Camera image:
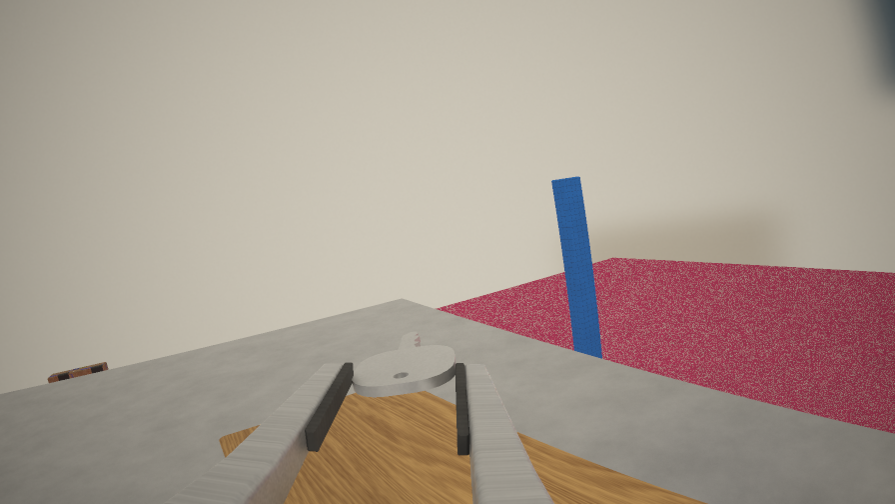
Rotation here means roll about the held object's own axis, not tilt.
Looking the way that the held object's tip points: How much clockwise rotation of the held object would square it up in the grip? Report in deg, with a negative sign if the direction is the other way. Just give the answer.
9

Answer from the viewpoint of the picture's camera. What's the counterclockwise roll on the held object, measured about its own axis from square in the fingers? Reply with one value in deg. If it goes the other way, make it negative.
9
